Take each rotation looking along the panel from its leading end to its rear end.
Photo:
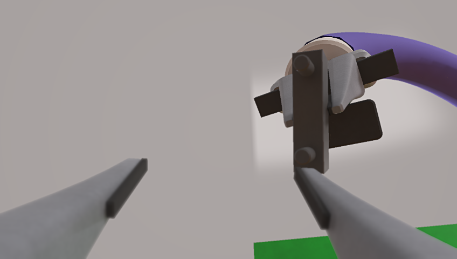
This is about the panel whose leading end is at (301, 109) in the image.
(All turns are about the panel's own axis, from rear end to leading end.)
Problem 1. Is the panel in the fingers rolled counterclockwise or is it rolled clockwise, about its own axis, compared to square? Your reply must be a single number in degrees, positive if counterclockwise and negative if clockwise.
-15
